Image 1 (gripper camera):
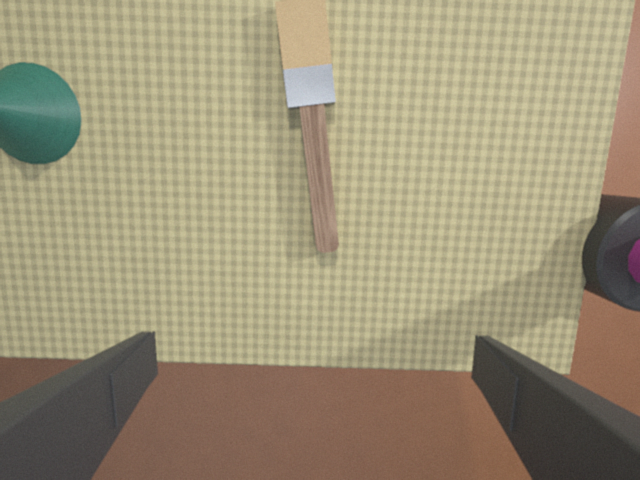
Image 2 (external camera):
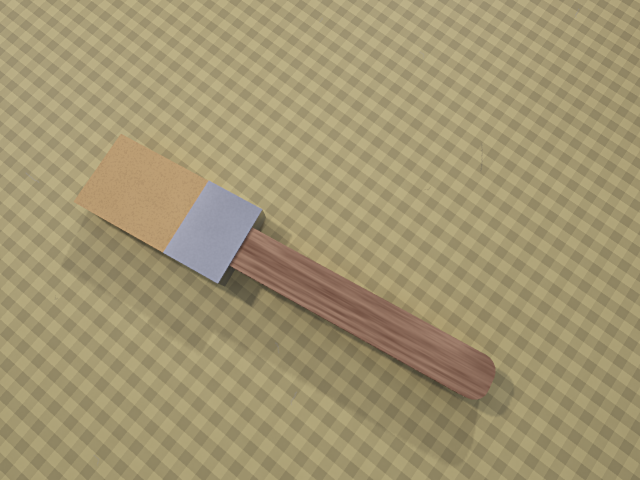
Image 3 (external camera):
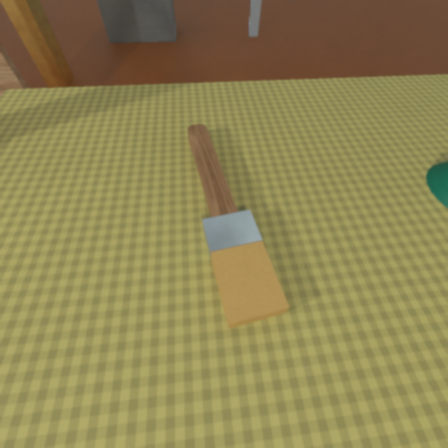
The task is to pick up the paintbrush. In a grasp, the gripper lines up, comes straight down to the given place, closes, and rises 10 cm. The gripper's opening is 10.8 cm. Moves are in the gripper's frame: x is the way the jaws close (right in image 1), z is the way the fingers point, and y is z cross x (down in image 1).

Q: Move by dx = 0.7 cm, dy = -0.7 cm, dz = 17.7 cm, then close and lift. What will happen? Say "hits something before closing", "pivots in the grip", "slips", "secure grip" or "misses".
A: secure grip

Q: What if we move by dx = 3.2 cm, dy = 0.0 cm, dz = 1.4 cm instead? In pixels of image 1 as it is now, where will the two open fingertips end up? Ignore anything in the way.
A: (256, 336) and (542, 339)

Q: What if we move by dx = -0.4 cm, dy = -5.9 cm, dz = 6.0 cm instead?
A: (194, 174) and (425, 177)

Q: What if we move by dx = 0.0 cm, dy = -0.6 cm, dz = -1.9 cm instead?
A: (127, 364) and (501, 368)

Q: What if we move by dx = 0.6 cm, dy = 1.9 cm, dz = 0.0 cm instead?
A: (179, 402) and (486, 406)
